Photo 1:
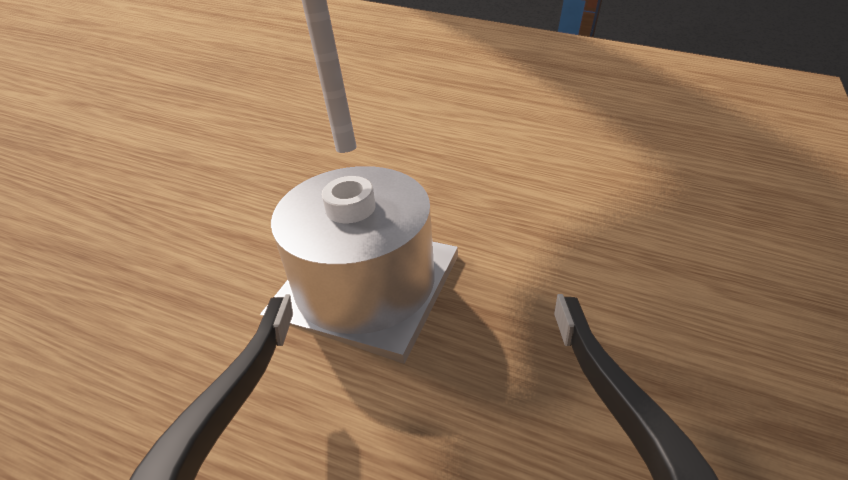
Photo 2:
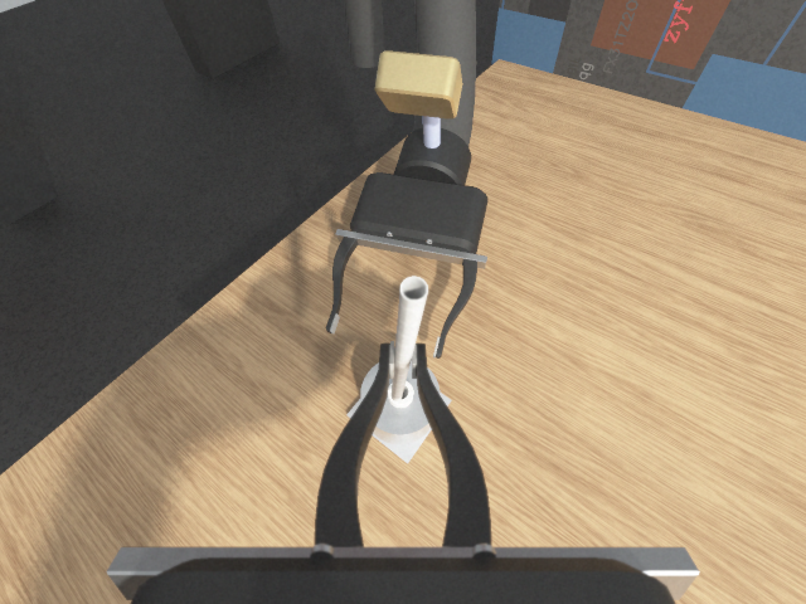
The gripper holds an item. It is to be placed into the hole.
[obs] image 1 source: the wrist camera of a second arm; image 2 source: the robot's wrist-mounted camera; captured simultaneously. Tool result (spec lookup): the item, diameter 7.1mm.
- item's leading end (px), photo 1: (346, 148)
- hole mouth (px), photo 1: (347, 189)
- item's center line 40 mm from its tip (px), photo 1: (319, 24)
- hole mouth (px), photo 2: (400, 391)
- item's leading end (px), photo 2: (396, 395)
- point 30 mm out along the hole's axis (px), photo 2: (401, 376)
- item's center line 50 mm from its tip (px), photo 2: (399, 379)
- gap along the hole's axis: 12.1 mm
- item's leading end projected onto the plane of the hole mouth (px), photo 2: (396, 401)
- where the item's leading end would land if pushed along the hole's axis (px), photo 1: (351, 178)
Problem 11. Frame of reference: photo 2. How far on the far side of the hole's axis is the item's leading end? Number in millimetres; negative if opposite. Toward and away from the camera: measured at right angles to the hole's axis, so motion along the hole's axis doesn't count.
-6.6
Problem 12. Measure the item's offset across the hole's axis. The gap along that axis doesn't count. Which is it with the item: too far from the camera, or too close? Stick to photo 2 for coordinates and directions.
Too close to the camera, 6.6 mm.
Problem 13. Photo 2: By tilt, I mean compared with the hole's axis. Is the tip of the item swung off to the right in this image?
No.
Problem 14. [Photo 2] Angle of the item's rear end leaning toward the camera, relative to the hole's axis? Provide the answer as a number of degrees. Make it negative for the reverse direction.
8
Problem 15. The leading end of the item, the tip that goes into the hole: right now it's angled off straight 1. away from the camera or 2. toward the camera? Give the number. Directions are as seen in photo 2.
1
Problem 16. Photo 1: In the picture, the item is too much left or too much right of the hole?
Too much right
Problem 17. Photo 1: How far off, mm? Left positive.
-2.2 mm
